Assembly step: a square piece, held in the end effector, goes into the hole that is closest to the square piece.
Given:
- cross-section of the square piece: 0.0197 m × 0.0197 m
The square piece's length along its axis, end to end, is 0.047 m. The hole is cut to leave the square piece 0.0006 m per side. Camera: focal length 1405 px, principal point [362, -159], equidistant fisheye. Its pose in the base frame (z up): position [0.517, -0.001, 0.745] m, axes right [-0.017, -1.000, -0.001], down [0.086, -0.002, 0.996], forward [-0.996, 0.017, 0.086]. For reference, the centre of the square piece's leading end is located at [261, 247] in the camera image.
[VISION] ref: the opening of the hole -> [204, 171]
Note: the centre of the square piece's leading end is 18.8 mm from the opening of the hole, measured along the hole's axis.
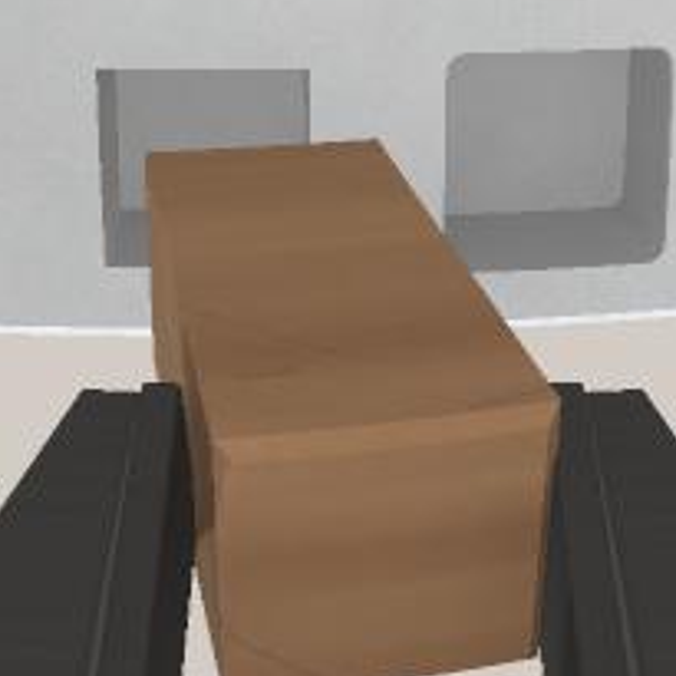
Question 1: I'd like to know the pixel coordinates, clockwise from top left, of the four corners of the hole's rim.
[95, 69], [309, 68], [310, 266], [105, 267]

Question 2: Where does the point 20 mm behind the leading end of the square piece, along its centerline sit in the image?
[305, 358]

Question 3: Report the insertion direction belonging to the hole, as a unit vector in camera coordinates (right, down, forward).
[-0.07, -0.09, 0.99]

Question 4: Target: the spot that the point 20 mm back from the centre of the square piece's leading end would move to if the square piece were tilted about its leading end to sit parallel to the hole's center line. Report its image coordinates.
[262, 346]

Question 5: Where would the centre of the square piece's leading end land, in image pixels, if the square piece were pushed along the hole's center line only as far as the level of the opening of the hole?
[261, 178]

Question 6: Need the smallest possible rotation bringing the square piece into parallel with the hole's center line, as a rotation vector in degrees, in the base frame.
[0, 3, 9]

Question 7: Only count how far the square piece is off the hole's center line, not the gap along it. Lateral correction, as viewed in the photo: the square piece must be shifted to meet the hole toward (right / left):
Left

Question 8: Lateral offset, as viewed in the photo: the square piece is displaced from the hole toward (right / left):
Right

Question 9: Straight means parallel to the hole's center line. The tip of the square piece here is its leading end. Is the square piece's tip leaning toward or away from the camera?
It's leaning toward the camera.

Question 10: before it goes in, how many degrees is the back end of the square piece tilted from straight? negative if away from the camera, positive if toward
-3°

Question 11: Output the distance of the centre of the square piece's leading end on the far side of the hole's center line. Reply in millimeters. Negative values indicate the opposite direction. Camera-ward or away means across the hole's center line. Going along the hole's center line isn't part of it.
0

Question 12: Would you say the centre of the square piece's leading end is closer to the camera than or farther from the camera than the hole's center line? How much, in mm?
0 mm

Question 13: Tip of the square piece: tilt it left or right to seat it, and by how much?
Right by 9°

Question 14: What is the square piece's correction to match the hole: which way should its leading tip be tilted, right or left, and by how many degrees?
Right, 9 degrees

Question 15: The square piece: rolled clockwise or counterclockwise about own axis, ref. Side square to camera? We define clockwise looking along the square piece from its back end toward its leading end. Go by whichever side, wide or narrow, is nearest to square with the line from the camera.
clockwise

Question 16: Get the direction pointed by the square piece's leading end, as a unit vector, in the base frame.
[-0.97, 0.24, -0.06]

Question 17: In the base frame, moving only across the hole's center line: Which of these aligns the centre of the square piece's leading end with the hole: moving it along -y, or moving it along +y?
+y

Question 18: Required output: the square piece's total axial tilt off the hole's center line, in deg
9
